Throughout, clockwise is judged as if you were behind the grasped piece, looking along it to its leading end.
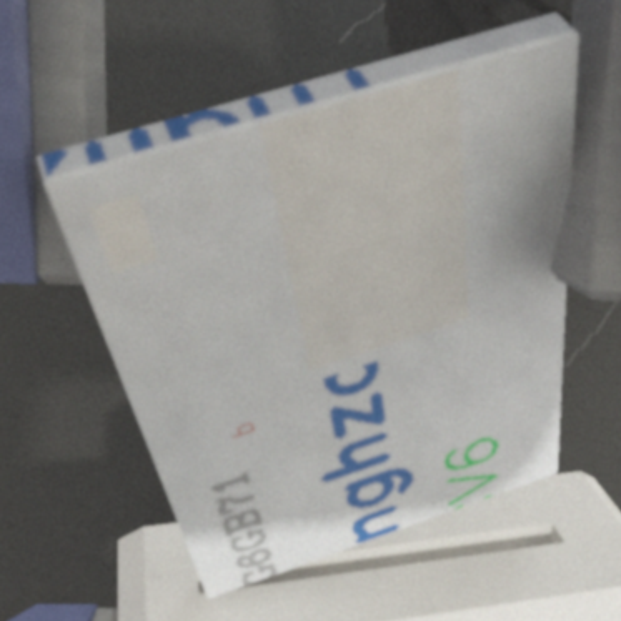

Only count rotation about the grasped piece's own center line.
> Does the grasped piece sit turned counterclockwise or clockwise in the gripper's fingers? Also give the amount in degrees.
Counterclockwise, 16 deg
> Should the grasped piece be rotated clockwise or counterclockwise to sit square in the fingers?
Clockwise
